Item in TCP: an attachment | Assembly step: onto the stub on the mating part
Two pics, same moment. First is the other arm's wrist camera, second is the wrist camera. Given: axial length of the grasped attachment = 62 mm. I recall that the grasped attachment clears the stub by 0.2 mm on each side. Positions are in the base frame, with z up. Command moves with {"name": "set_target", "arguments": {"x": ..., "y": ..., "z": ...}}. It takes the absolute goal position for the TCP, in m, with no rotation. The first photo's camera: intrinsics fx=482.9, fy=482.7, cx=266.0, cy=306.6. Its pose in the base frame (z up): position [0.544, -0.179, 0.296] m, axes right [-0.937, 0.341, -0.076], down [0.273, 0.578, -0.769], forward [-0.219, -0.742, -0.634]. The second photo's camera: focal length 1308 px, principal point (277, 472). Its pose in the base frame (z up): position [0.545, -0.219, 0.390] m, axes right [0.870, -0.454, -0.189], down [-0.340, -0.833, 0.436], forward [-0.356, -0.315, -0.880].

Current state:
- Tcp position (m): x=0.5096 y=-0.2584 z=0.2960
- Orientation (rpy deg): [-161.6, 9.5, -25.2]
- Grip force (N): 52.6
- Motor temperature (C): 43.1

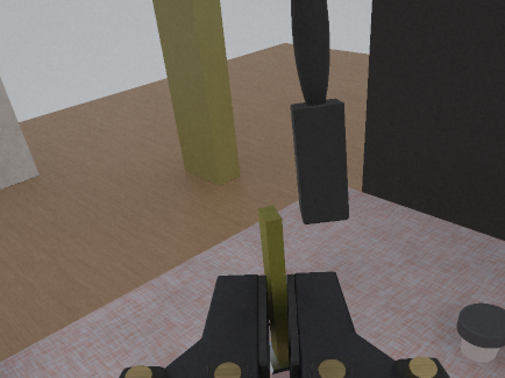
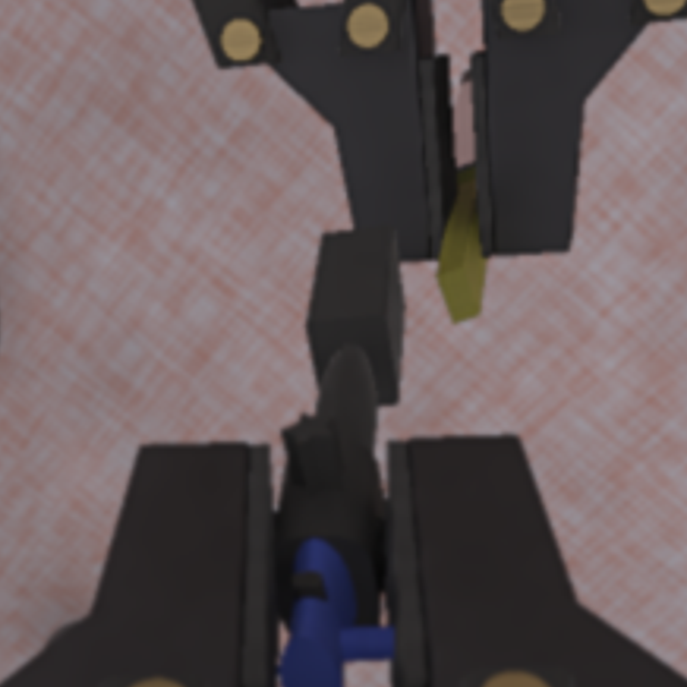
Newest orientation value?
[-161.6, 9.5, -25.2]
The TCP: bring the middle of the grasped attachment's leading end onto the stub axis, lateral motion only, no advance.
{"name": "set_target", "arguments": {"x": 0.5175, "y": -0.2656, "z": 0.2958}}
